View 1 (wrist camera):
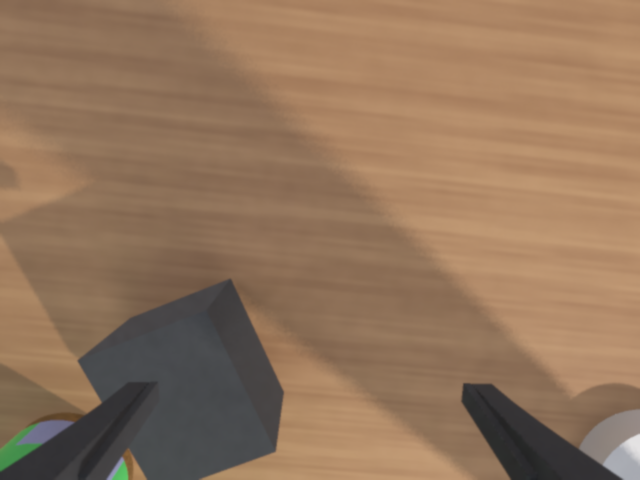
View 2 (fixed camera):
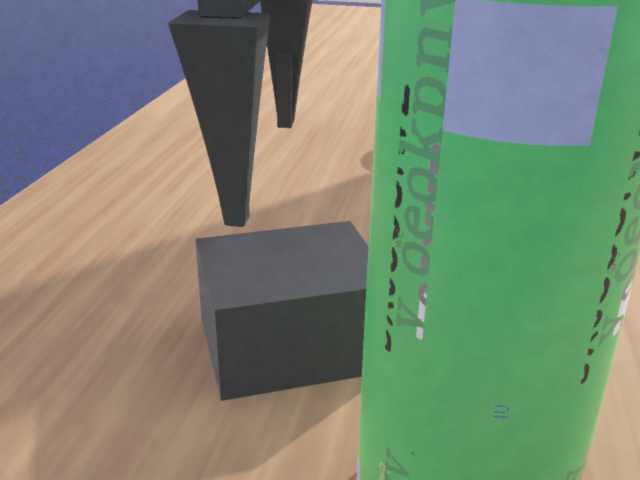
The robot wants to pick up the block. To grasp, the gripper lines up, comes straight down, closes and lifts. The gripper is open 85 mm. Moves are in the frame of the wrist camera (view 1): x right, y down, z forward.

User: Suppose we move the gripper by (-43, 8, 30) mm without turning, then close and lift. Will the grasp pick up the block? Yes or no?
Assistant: Yes

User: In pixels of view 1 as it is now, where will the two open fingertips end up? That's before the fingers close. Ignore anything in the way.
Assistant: (80, 377) and (313, 378)

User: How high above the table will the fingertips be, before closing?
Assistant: 18 mm

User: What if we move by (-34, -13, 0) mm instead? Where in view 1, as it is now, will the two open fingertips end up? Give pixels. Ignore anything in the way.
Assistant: (36, 343) and (340, 345)

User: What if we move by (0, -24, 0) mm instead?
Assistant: (159, 303) and (461, 305)

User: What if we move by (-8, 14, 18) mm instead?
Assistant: (159, 411) and (416, 412)

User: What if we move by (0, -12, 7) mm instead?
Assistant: (169, 340) and (452, 342)
